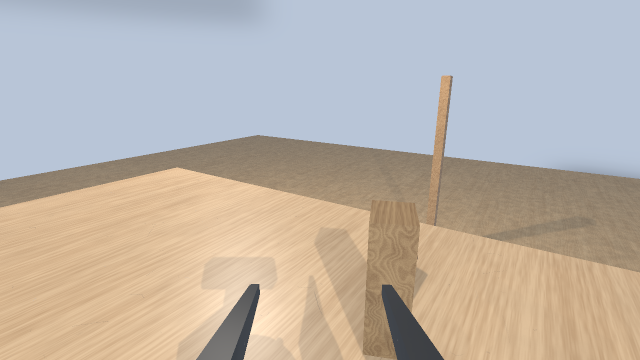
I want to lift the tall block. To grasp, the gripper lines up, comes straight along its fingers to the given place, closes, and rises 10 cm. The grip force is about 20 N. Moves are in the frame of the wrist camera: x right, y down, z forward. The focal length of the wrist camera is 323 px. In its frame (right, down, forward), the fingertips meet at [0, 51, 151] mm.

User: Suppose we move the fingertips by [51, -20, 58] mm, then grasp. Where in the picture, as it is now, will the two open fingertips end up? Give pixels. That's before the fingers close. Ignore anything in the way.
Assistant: [355, 227] and [443, 227]

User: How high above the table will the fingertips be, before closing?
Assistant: 107 mm

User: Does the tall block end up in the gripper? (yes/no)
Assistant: no
